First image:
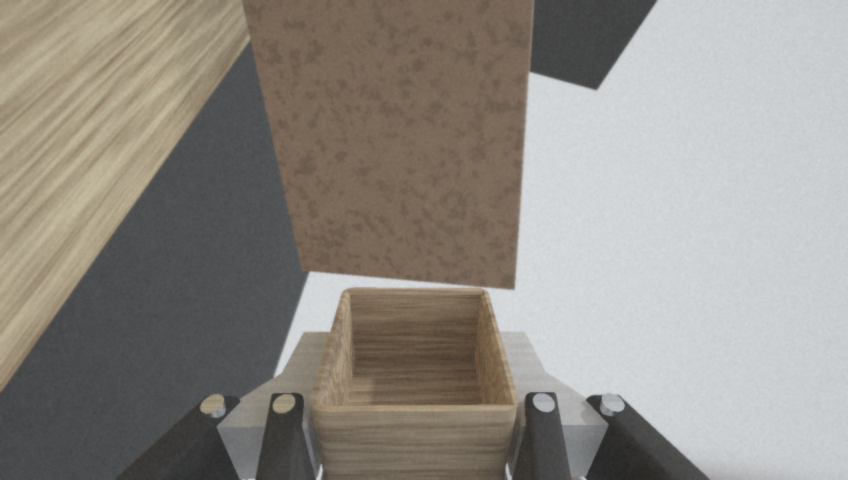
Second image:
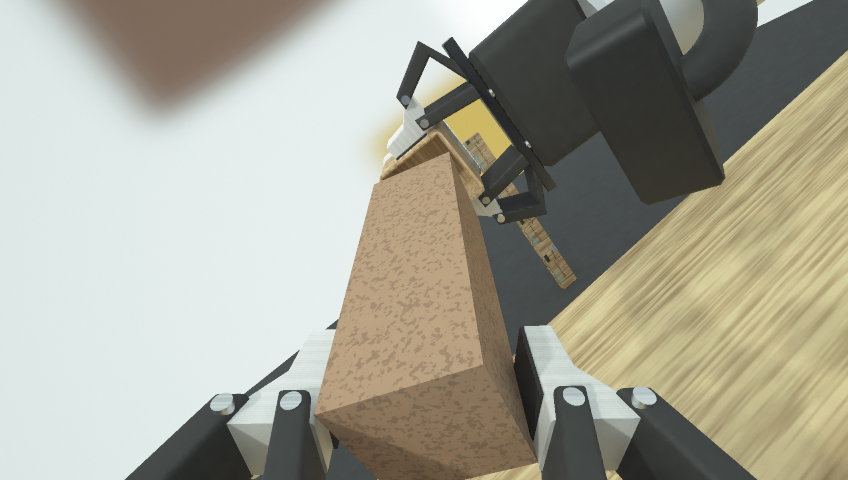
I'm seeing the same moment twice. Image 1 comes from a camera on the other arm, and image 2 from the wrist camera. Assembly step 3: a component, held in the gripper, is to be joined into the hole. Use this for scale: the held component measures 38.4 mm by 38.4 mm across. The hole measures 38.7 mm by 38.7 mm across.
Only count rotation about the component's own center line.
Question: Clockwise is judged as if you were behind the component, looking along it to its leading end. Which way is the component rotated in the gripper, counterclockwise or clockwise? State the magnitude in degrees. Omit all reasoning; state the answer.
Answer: counterclockwise, 23°
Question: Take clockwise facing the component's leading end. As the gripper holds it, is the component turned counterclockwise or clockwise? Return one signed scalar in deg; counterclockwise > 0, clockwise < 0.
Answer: -23
